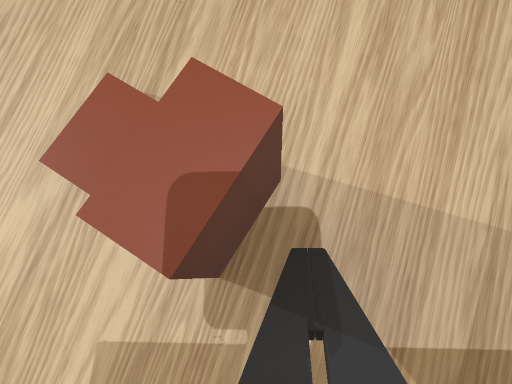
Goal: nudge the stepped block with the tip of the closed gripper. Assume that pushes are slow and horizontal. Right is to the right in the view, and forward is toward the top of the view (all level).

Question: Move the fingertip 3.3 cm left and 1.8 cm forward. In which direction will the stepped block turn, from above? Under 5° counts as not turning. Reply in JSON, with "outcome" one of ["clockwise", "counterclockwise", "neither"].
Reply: {"outcome": "neither"}

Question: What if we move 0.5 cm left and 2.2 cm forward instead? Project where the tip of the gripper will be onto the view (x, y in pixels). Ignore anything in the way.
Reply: (289, 188)

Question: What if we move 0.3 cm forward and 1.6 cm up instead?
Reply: (311, 240)

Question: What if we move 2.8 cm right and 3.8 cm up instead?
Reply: (447, 241)
